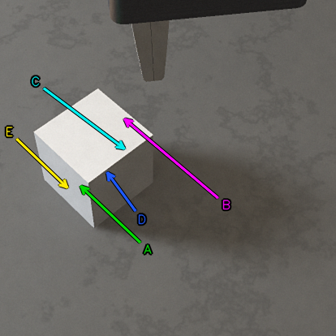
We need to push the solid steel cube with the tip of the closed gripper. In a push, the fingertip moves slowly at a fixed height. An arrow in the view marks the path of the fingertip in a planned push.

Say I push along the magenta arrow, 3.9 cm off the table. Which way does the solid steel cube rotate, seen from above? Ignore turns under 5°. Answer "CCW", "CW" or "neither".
CCW
